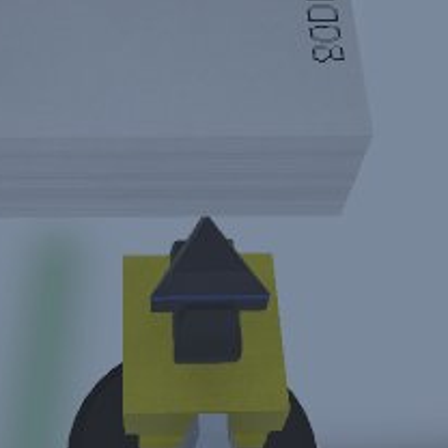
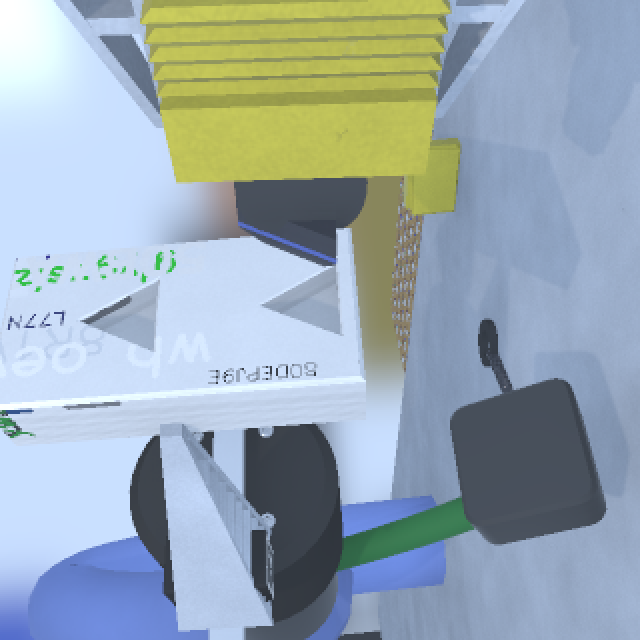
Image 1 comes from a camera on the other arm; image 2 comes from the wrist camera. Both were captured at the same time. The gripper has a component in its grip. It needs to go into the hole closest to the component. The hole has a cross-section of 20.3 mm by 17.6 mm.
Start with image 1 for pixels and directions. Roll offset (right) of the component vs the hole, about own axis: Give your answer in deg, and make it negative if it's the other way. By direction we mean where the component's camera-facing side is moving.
1
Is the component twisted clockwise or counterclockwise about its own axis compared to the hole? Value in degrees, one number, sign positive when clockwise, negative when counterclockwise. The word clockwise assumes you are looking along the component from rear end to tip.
1
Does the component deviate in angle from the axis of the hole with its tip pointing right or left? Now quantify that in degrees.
0°
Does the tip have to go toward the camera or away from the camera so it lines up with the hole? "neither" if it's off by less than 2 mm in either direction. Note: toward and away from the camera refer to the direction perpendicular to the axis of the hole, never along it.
neither
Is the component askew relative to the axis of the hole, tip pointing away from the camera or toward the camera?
Away
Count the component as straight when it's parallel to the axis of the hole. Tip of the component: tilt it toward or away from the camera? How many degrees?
Toward, 4°
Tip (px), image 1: (209, 252)
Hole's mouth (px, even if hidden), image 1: (157, 155)
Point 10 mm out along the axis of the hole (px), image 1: (157, 199)
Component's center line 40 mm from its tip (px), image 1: (198, 359)
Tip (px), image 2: (302, 241)
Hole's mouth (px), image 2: (312, 299)
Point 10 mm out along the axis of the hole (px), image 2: (308, 267)
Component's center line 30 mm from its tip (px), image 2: (297, 81)
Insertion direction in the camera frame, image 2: [0.08, 0.44, 0.89]
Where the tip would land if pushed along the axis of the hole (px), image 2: (312, 329)
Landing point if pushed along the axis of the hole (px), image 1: (222, 153)
